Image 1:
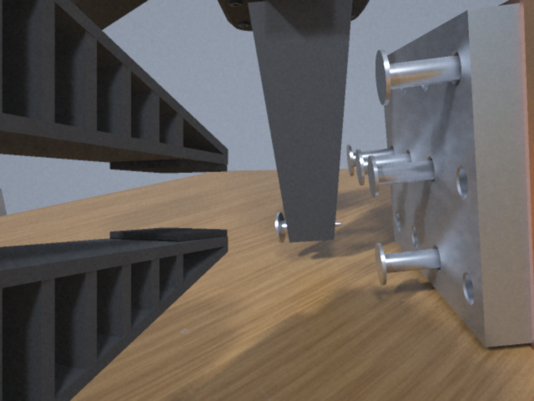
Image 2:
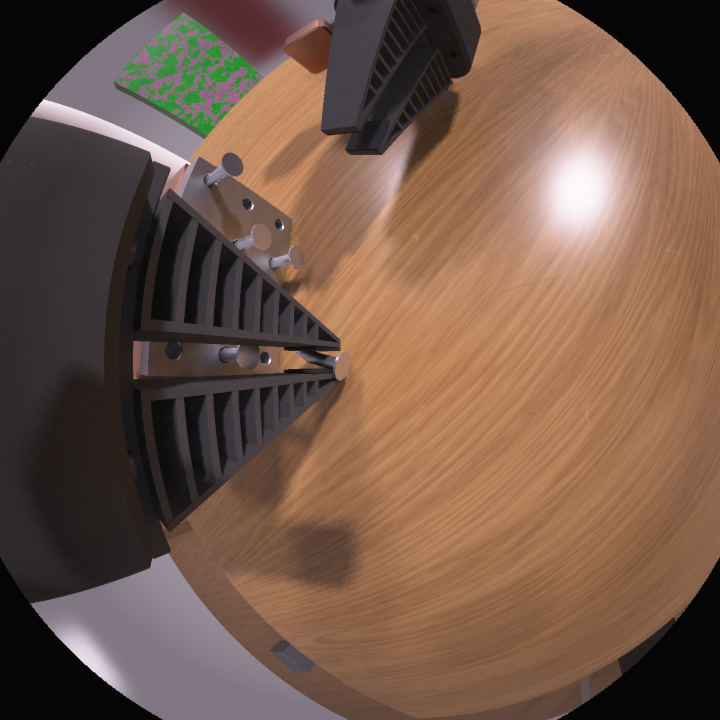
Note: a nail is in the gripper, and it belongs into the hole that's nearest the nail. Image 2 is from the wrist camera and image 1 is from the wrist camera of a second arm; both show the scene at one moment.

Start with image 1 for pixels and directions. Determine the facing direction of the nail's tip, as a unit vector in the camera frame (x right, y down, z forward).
[0.96, -0.07, -0.27]
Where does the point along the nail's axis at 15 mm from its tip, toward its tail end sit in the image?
(305,226)
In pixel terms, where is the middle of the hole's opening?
(397,221)
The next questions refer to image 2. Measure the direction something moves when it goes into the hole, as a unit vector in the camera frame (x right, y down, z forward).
[-0.91, 0.00, 0.41]
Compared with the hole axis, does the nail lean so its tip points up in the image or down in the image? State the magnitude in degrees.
13 degrees up
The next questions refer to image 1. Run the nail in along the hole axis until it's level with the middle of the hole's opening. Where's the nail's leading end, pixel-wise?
(398,217)
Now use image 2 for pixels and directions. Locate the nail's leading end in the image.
(296,352)
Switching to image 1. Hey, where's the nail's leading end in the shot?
(341,224)
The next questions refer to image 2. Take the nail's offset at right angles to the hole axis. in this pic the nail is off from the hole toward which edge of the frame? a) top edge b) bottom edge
a
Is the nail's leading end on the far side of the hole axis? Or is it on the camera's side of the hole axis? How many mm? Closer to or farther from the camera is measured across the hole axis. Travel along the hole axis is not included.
1.7 mm to the camera's side
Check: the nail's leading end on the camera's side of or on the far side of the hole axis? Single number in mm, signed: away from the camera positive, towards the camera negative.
-1.7
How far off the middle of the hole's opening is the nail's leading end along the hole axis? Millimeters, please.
22.9 mm
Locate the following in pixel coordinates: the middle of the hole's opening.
(265,358)
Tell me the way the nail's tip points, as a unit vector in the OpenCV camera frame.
[-0.88, -0.23, 0.41]
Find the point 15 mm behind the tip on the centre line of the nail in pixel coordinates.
(321,360)
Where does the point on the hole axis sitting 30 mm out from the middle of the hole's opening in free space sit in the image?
(310,358)
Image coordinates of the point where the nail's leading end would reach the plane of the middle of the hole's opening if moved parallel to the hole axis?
(263,353)
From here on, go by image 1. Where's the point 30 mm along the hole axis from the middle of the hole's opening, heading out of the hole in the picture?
(324,229)
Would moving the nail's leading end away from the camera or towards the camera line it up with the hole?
away
